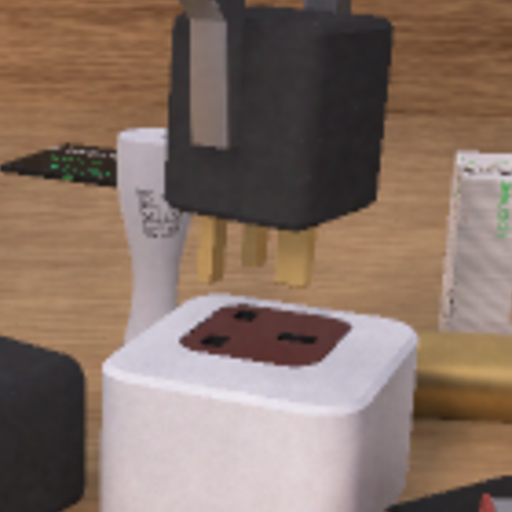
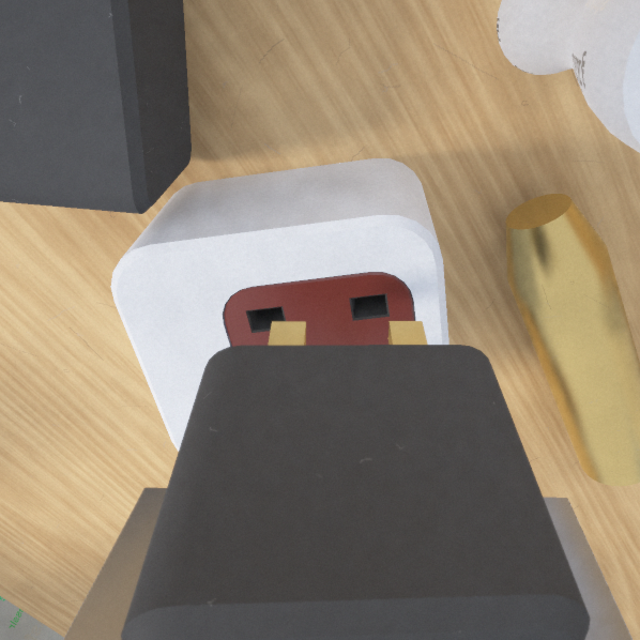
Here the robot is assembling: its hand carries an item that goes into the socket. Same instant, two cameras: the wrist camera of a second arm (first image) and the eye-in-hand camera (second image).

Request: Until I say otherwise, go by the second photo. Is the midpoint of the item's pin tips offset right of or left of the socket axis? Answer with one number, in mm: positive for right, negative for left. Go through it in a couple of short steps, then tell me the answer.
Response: Tip at x=346, y=369, socket at x=325, y=350
Gap along the axis ≈ 11.9 mm
Pushed straight in, it lands at x=347, y=336
Its miss has a component of 21.5 px right
Scale that way ≈ 4.59 px/mm
Offset = 21.5 / 4.59 = 4.7 mm
Final answer: 4.7

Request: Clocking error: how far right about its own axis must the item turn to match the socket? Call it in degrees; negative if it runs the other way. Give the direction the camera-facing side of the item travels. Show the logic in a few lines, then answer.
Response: Across its tip, its midline runs from x=275, y=369 to x=417, y=368
Matched to the socket, that would run from x=276, y=378 to x=417, y=359
So it's rolled about 9° right
Final answer: -9

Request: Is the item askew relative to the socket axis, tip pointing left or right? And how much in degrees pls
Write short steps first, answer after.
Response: Tip at x=346, y=369
50 mm back along its center line: x=354, y=604
If it were straight, that would be at x=339, y=602
The difference has a component of 15.4 px right
At about 7.91 px/mm, that's 15.4 / 7.91 = 1.9 mm
Its rear end leans asin(1.9 / 50) = 2° that way, so its tip points left
Final answer: 2° left

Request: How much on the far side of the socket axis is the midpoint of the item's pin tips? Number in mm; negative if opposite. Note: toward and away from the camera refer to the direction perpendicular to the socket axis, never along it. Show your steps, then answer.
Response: The second photo: tip at x=346, y=369, socket at x=325, y=350
The first photo: tip at x=265, y=279, socket at x=267, y=333
Let g be the gap along the axis, d the offset away from the second photo's camera, and s the offset to the right in the second photo
s ≈ 4.7 mm
In the second photo it looks 3.3 mm out along the axis: 0.56 g + 0.83 d - 0.03 s = 3.3
In the first photo it looks 13.2 mm out along the axis: 0.95 g - 0.16 d + 0.28 s = 13.2
Solving: g = 11.9 mm, d = -3.9 mm
Final answer: -3.9

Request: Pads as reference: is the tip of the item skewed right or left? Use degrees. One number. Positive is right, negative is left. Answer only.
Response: -3

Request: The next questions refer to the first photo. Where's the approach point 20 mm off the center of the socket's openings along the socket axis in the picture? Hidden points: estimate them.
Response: x=271, y=254

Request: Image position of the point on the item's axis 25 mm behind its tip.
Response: x=273, y=179

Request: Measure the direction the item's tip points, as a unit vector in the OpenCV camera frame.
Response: [-0.05, 0.95, 0.29]

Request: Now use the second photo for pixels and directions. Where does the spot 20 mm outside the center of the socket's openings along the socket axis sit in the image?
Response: x=320, y=409

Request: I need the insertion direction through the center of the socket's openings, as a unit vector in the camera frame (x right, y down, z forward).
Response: [-0.02, -0.52, 0.86]

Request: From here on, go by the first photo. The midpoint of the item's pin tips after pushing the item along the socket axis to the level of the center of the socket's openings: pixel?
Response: x=263, y=325
